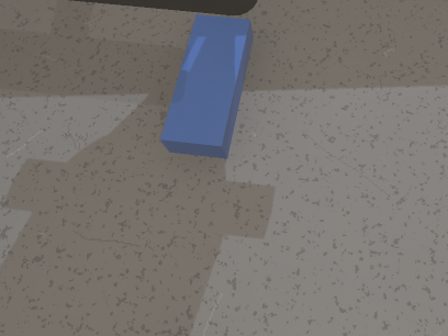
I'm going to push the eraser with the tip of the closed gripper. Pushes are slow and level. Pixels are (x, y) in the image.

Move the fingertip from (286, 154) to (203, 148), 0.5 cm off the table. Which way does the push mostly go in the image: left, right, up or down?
left

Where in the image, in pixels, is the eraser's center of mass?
(211, 83)

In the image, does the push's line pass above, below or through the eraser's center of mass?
Below it

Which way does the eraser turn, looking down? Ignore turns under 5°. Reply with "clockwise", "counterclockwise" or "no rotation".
clockwise
